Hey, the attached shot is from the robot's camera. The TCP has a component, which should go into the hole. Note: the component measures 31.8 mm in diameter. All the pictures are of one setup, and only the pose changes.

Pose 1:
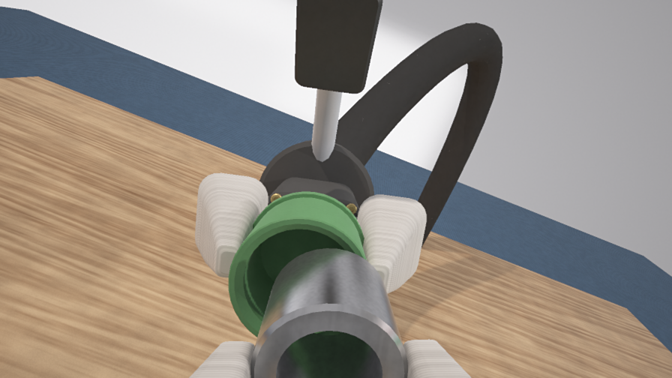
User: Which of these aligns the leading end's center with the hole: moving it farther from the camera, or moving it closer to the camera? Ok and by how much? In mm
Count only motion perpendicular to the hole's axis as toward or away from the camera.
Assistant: 2.9 mm closer
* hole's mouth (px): (299, 287)

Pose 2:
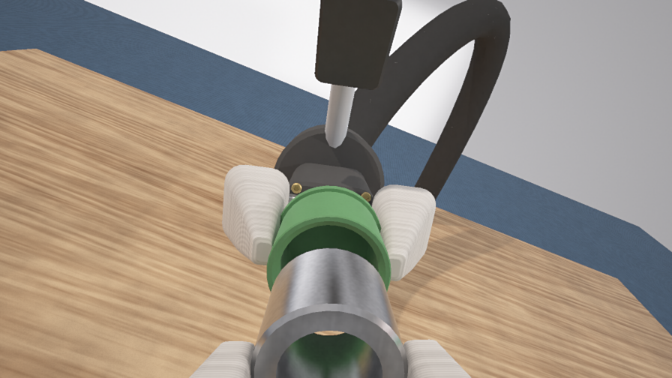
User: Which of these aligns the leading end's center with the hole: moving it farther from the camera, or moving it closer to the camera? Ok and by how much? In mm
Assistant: 0.0 mm
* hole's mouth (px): (328, 274)

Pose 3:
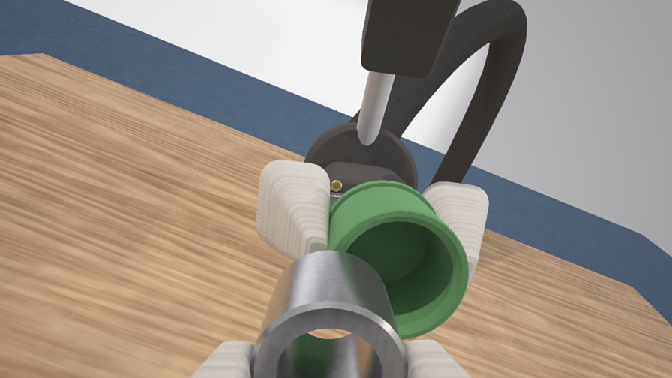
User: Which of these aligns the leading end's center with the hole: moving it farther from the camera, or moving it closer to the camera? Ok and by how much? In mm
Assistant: 2.7 mm closer
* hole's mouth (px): (397, 278)
